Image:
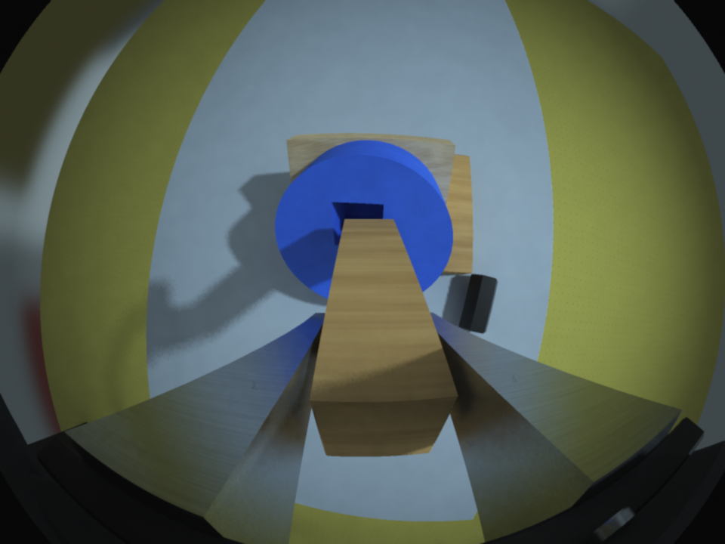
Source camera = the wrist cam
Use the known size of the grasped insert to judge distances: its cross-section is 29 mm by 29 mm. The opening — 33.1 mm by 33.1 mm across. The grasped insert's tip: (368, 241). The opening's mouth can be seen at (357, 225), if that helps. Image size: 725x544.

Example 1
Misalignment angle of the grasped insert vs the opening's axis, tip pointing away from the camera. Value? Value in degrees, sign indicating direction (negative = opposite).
13

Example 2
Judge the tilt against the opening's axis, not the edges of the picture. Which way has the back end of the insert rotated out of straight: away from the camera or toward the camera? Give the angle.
Toward the camera, 13°

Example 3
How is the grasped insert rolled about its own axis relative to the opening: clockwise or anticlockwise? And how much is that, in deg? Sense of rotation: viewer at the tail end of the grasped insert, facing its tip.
Anticlockwise, 1 deg

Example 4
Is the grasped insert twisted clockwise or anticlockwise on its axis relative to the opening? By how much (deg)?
Anticlockwise, 1 deg

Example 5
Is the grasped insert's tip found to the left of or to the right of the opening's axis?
Right

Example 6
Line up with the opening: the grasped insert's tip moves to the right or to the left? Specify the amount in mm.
Left, 9.2 mm

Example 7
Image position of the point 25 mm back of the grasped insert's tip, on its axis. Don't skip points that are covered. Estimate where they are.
(370, 258)

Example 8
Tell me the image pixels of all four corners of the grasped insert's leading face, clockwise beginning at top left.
(345, 219), (392, 220), (390, 261), (346, 261)

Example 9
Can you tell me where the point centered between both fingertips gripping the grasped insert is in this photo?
(374, 320)

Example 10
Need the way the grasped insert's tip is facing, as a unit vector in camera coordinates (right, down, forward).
[0.00, -0.47, 0.88]

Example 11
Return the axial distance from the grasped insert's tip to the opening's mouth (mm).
15.1 mm

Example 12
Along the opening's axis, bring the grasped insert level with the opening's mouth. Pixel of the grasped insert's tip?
(371, 229)

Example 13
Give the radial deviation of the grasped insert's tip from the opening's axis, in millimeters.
9.2 mm
